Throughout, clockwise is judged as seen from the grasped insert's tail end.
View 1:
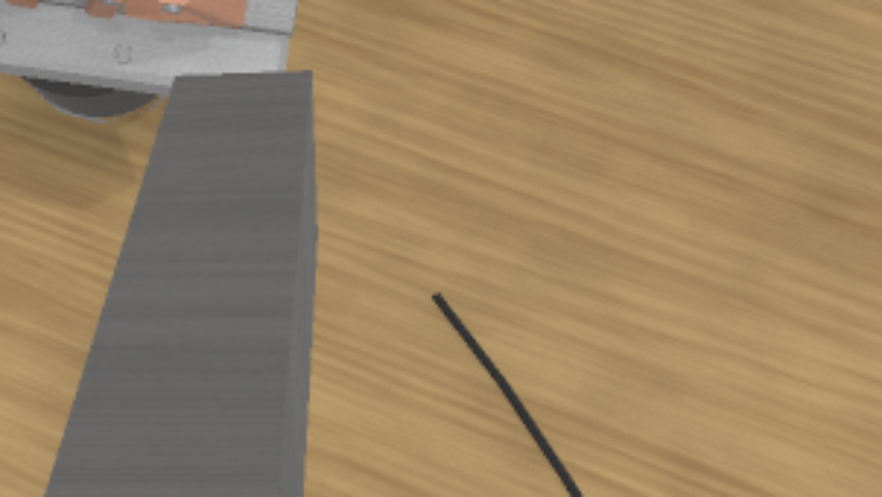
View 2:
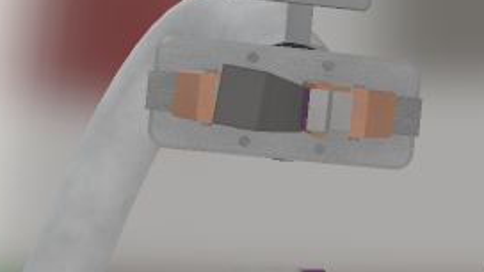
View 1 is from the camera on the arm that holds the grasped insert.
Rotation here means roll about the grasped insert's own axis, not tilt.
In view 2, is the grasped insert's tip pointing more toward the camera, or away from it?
Toward
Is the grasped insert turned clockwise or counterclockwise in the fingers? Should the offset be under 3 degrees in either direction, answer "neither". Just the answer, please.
Counterclockwise
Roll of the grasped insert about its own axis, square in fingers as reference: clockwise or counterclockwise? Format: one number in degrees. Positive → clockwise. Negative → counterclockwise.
-5
